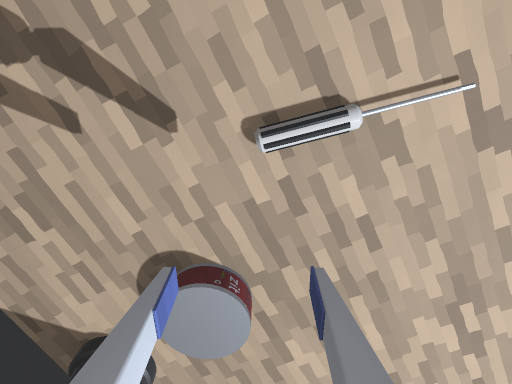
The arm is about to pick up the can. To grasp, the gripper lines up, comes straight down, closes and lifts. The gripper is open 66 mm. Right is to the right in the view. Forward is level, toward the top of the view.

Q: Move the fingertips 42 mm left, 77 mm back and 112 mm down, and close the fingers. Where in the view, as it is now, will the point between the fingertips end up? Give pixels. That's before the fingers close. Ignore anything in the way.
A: (207, 268)

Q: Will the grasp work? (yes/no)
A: no
